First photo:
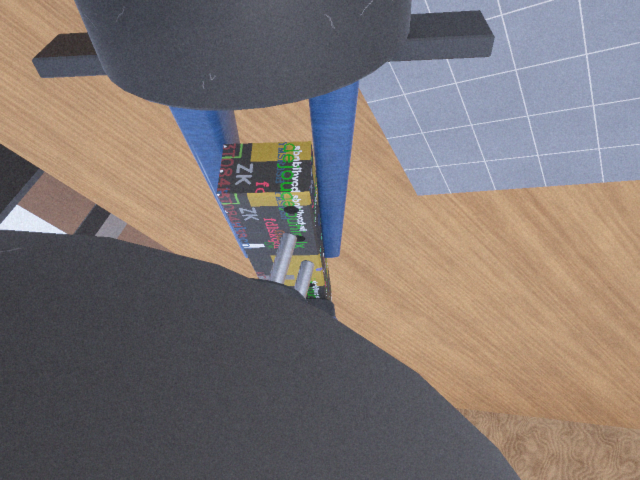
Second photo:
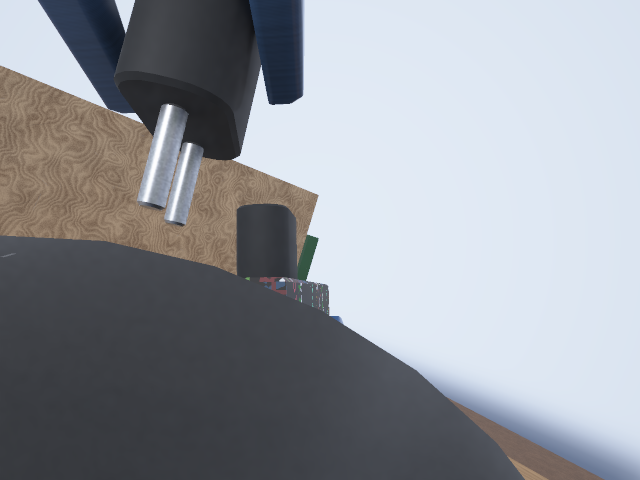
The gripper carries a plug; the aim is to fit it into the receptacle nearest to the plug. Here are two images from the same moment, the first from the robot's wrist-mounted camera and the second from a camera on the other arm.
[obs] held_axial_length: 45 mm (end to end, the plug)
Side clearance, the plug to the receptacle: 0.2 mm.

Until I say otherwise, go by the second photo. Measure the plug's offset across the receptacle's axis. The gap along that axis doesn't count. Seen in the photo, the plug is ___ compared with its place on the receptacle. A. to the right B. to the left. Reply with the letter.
B

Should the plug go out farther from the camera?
Yes

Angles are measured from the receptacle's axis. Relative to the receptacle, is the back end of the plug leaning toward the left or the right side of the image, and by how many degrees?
Toward the right side, 13 degrees

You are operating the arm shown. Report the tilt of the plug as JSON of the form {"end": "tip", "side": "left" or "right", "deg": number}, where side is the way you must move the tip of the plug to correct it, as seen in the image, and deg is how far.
{"end": "tip", "side": "right", "deg": 13}

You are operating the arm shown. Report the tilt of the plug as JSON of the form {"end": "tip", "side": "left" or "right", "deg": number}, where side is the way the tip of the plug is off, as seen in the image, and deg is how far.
{"end": "tip", "side": "left", "deg": 13}
